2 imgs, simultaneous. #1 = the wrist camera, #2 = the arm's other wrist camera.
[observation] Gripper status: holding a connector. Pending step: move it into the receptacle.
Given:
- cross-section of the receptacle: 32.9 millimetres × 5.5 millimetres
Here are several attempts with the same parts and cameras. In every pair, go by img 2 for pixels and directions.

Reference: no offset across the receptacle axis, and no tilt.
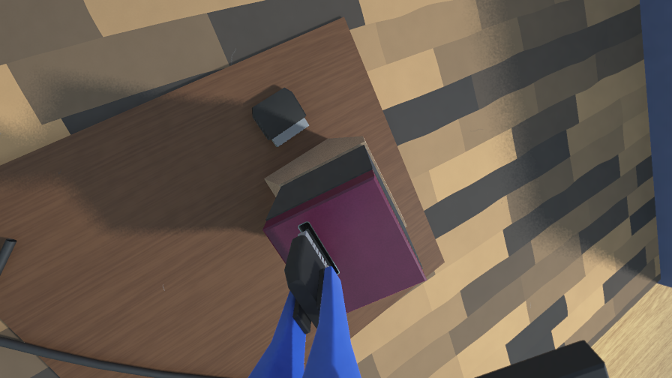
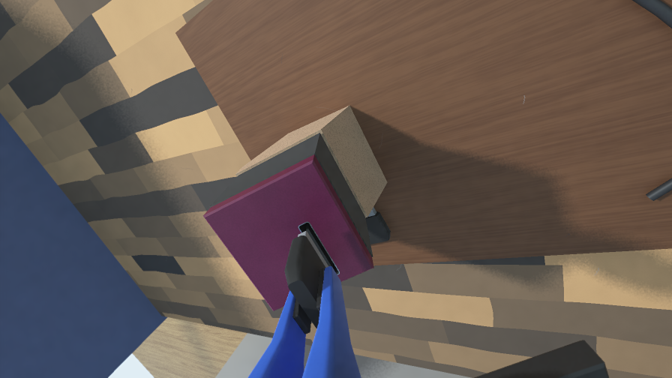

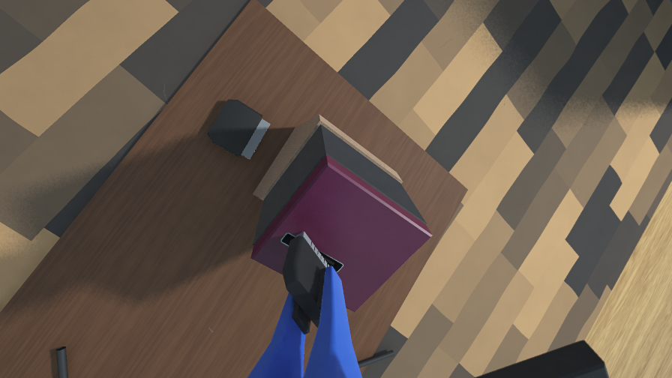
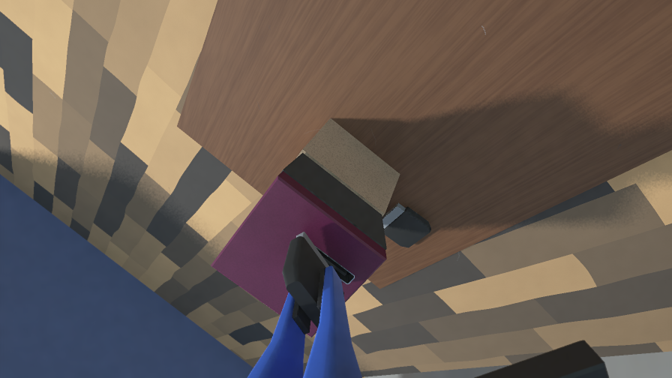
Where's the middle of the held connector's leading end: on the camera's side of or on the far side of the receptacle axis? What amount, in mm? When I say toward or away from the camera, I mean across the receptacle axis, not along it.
Camera's side, 1 mm

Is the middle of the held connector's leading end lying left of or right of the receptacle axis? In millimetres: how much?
Left, 3 mm
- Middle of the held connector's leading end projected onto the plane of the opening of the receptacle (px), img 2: (319, 257)

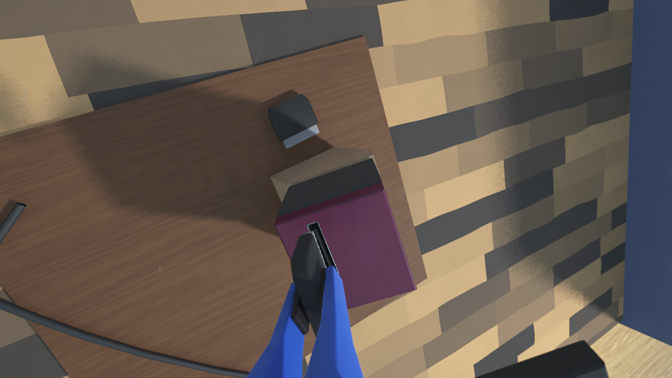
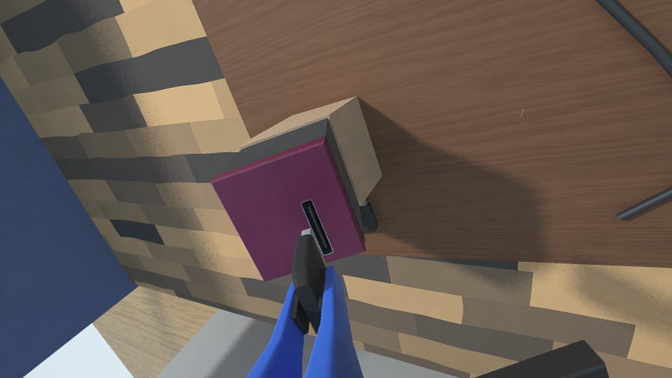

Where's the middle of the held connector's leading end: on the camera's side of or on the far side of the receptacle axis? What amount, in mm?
Far side, 4 mm

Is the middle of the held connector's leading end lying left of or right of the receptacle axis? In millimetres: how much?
Right, 1 mm
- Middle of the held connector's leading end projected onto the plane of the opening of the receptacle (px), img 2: (319, 236)
